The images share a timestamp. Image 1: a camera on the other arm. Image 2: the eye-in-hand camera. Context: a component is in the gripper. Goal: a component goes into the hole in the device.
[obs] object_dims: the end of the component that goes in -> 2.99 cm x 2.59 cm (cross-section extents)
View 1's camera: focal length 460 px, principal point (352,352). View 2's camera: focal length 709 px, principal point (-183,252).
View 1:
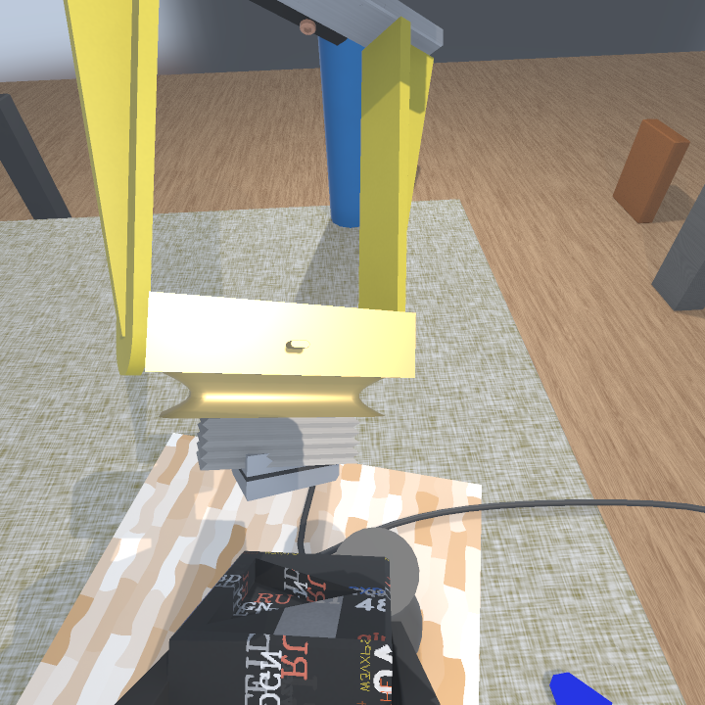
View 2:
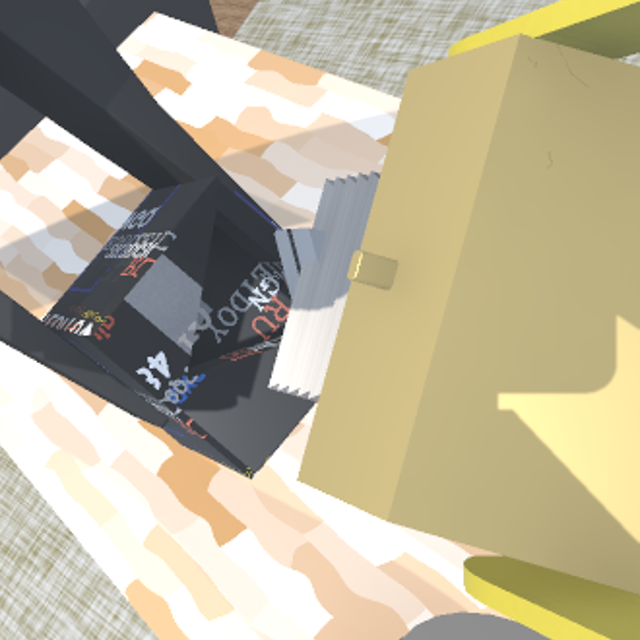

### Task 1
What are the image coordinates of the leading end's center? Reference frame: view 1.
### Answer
(273,484)
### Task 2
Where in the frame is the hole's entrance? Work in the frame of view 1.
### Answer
(276,587)
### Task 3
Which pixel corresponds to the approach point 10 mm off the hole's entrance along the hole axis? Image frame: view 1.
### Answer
(277,546)
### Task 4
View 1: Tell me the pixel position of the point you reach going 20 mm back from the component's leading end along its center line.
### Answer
(275,403)
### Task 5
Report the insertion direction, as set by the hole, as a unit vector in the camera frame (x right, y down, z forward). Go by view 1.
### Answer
[-0.02, 1.00, -0.07]
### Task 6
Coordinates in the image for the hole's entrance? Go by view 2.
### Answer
(250,303)
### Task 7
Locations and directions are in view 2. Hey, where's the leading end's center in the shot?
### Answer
(341,301)
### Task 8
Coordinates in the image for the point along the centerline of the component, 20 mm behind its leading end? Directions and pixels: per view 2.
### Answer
(441,308)
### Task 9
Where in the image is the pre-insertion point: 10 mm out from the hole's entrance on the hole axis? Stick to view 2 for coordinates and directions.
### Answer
(282,305)
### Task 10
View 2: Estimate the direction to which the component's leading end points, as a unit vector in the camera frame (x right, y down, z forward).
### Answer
[0.01, 0.02, 1.00]
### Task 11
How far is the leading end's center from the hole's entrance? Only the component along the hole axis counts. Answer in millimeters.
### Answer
25.1 mm
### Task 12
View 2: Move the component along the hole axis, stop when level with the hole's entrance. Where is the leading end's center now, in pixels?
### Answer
(251,295)
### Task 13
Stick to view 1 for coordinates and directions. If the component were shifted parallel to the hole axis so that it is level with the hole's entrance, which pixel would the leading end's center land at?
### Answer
(270,589)
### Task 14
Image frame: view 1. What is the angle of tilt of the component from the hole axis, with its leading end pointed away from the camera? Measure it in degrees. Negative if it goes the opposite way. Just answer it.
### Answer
1
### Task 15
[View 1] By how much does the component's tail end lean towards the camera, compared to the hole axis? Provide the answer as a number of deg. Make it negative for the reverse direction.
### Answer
1
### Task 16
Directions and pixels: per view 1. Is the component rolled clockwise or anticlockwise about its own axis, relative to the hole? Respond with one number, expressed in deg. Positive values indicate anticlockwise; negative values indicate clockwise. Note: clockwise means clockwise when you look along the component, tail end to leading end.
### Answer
25
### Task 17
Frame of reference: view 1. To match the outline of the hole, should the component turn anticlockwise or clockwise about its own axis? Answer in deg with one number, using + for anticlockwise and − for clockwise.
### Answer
-25
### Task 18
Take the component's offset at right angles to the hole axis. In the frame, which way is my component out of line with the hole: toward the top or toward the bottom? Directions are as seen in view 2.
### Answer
top
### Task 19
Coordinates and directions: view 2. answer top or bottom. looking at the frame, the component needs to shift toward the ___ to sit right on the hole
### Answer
bottom
